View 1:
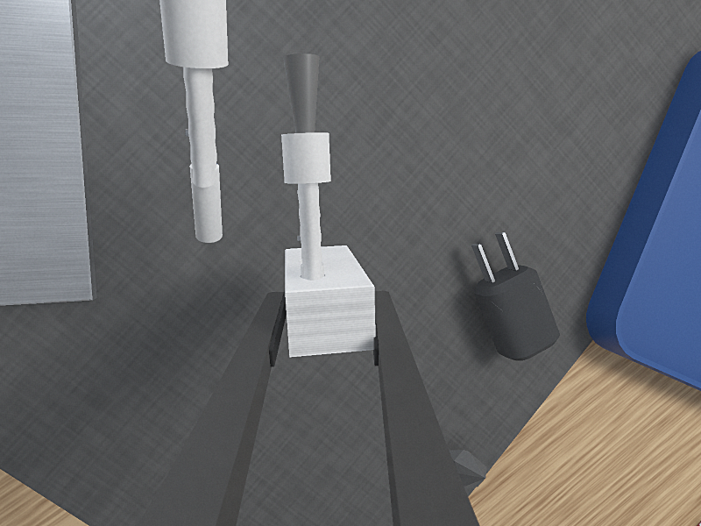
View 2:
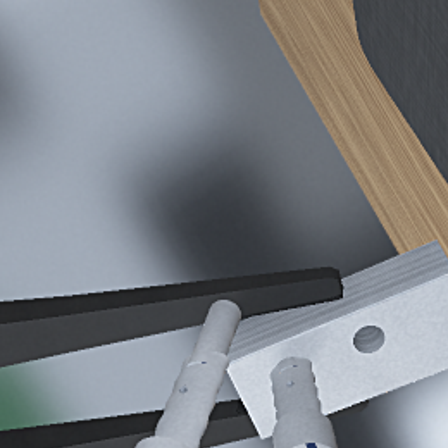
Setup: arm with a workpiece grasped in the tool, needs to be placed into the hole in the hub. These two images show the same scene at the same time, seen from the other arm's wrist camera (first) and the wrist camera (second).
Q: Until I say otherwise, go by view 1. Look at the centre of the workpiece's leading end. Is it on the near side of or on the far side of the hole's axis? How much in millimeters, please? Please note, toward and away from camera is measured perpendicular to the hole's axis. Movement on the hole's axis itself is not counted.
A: 21 mm to the near side

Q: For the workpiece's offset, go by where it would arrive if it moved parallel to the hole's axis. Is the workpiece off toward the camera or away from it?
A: toward

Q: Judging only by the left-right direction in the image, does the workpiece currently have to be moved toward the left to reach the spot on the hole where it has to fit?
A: No

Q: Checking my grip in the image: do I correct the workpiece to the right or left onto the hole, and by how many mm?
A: Right, 26 mm

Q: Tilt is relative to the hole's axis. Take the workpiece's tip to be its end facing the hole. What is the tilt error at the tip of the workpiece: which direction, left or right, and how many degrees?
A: Left, 4°

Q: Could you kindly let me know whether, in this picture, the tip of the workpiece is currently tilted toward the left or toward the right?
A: The tip is tilted toward the left.

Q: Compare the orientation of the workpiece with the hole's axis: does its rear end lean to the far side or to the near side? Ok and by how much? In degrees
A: 20° to the near side

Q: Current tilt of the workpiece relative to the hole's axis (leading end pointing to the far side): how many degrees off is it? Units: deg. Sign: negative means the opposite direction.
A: +20
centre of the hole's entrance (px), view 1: (309, 260)
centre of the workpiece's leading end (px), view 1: (209, 236)
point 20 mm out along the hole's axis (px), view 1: (305, 194)
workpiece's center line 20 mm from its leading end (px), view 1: (203, 157)
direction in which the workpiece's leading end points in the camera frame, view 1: [-0.10, 0.84, 0.53]
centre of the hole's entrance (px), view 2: (369, 339)
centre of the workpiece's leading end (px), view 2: (226, 312)
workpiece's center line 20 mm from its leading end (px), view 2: (198, 382)
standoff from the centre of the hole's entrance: 13 mm
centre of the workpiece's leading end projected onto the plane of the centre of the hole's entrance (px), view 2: (223, 284)
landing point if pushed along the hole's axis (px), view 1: (214, 287)

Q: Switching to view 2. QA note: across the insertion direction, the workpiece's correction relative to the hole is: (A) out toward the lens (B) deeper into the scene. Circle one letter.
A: B

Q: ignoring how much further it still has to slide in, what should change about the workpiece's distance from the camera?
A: make it farther
